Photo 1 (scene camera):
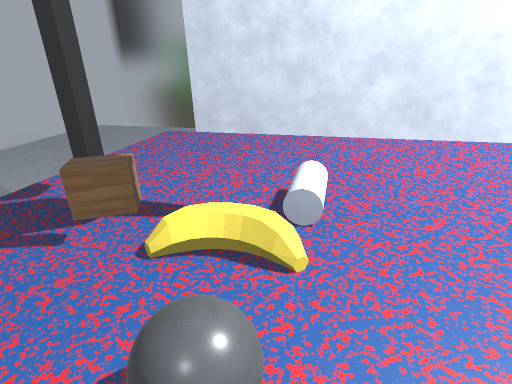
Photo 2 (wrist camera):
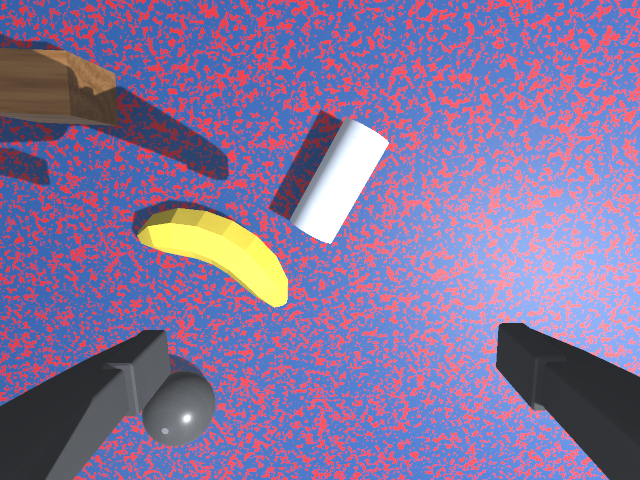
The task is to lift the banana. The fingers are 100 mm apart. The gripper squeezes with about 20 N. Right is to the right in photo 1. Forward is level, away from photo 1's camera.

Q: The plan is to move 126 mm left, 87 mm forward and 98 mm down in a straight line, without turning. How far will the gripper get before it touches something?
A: All the way
